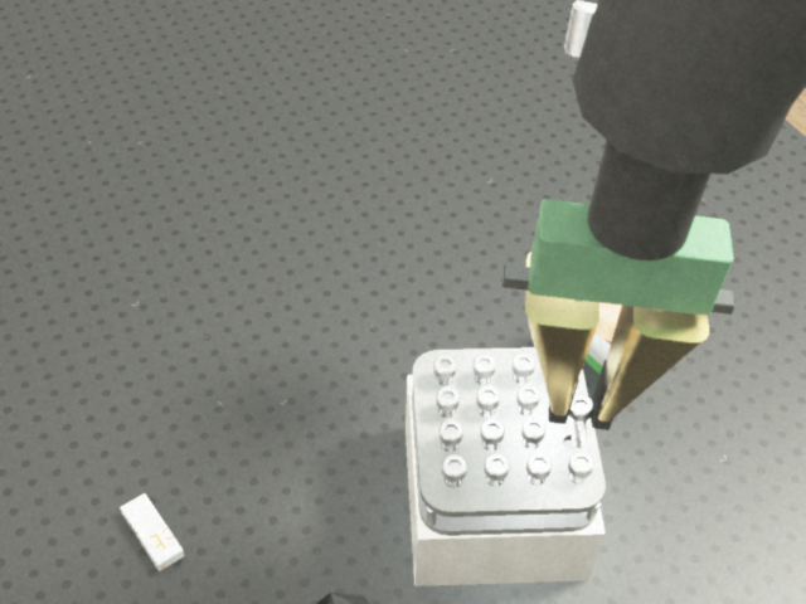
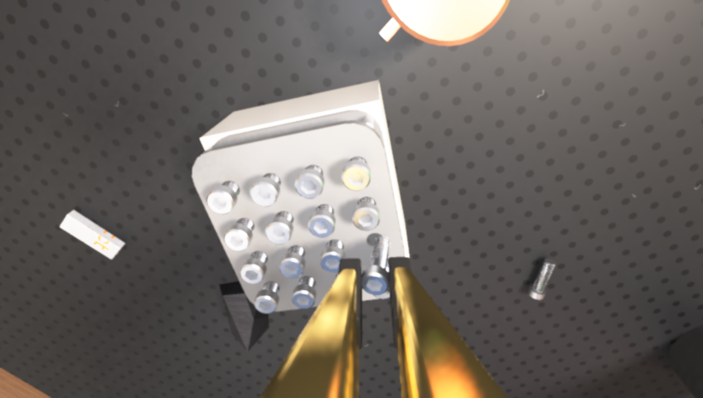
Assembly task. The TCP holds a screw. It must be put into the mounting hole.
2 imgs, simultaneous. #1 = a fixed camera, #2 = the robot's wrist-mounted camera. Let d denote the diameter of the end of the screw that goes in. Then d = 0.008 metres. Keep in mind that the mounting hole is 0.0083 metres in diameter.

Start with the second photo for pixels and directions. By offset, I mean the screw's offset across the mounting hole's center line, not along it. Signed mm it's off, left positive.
-4 mm

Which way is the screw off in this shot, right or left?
It's off to the right.

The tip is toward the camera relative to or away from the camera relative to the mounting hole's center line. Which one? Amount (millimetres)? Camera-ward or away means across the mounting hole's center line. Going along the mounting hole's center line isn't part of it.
0 mm

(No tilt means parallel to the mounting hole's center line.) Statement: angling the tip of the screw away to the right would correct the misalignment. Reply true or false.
false

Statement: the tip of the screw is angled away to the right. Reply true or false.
true

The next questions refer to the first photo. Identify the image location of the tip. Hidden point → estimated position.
(579, 442)

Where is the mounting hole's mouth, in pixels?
(571, 441)

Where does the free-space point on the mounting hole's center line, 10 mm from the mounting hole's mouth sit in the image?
(574, 430)

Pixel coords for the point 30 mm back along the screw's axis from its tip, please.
(580, 407)

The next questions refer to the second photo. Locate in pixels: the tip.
(382, 241)

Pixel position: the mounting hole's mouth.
(375, 240)

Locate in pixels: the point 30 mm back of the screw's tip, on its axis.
(375, 281)

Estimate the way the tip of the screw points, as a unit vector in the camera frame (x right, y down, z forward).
[0.19, -0.47, 0.86]

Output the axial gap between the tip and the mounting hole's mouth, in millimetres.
1 mm

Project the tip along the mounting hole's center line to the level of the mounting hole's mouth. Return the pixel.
(382, 241)

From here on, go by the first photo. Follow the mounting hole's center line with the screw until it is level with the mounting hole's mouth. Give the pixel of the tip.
(579, 443)

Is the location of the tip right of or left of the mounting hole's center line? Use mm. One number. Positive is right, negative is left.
4

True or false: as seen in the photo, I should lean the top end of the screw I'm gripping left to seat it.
False

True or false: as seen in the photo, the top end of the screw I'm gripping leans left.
True
